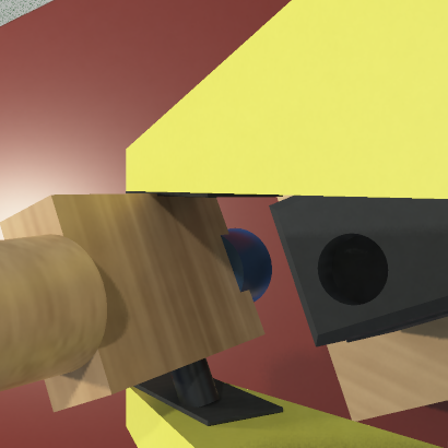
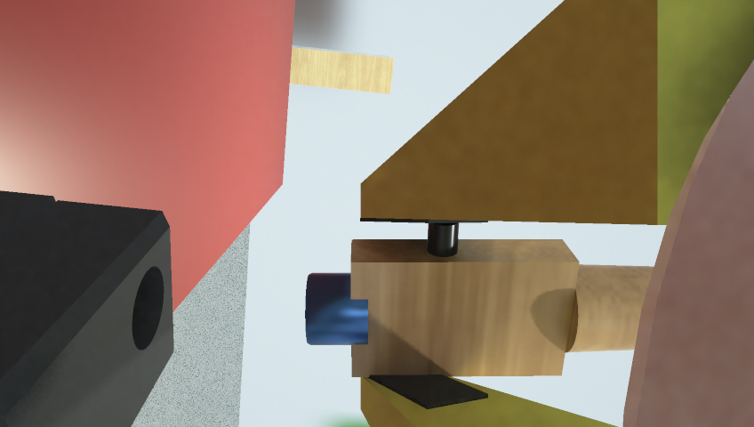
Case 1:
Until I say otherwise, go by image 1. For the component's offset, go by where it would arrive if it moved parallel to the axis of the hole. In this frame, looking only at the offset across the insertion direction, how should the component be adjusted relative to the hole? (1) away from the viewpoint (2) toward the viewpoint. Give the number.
2
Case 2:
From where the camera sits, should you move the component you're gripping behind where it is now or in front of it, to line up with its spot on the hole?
In front
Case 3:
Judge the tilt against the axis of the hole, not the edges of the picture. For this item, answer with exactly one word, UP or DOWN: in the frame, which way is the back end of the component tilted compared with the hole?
DOWN
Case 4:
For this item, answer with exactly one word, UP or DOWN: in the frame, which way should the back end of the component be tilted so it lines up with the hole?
UP
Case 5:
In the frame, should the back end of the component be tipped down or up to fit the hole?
up
